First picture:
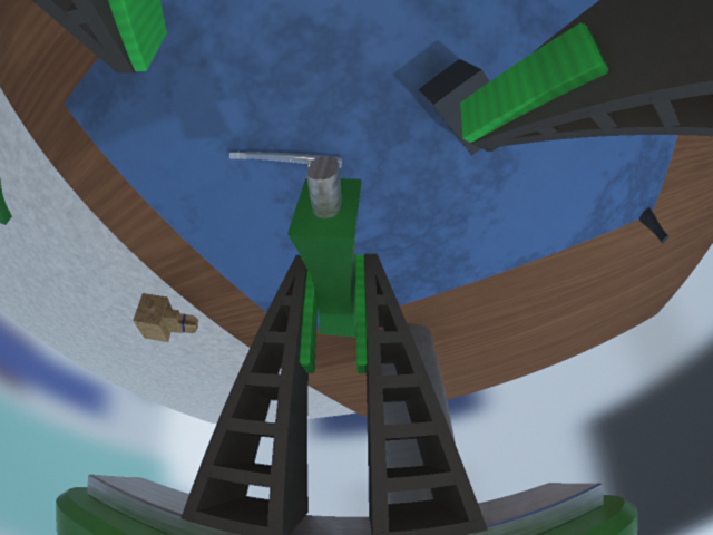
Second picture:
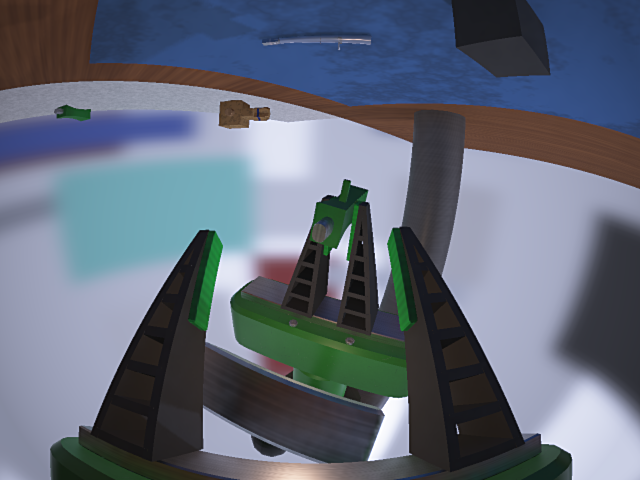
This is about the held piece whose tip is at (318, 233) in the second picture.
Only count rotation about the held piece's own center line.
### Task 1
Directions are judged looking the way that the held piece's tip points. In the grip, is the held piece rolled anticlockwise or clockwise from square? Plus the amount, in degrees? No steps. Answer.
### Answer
5 degrees anticlockwise
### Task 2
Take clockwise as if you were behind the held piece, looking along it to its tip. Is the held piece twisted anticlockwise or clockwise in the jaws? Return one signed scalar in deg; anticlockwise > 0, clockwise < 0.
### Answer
+5
